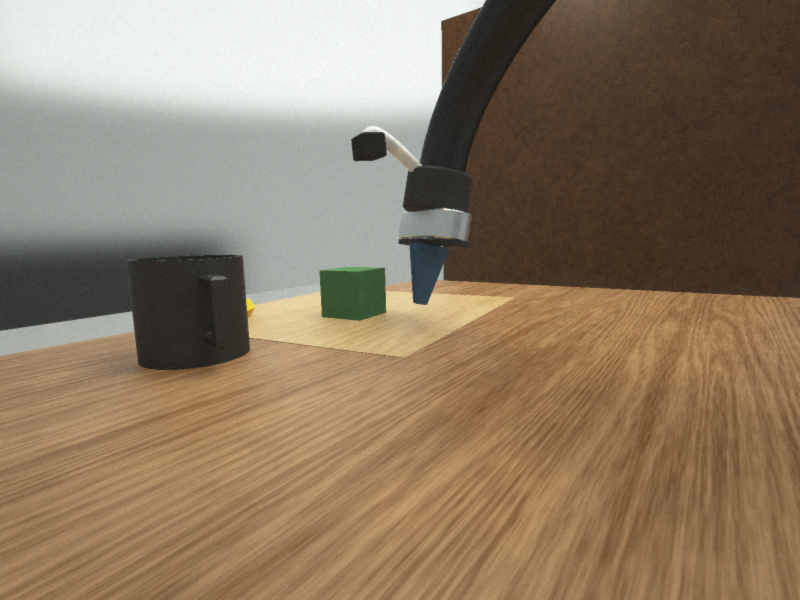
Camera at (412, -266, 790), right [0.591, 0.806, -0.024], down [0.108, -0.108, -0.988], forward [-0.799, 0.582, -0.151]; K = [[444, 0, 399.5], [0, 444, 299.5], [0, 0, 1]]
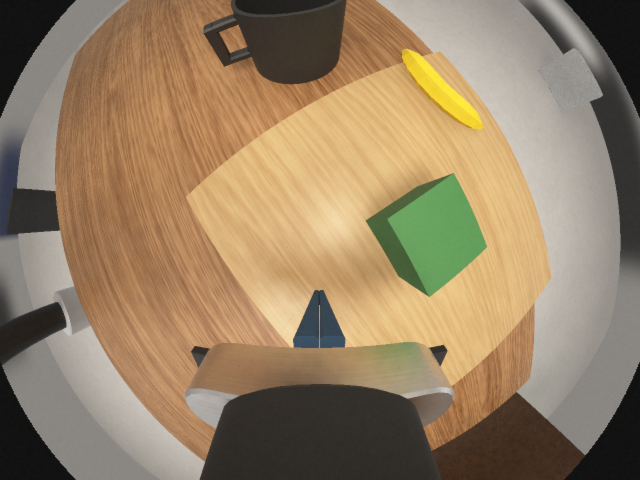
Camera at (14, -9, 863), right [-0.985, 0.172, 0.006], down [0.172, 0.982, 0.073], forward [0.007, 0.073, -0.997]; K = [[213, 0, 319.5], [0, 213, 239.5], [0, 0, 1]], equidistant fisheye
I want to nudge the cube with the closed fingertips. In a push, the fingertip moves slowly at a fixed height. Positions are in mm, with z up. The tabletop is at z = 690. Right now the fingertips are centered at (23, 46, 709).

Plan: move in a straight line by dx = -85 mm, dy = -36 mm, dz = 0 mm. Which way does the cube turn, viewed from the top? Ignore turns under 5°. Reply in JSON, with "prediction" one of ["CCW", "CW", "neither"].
{"prediction": "neither"}
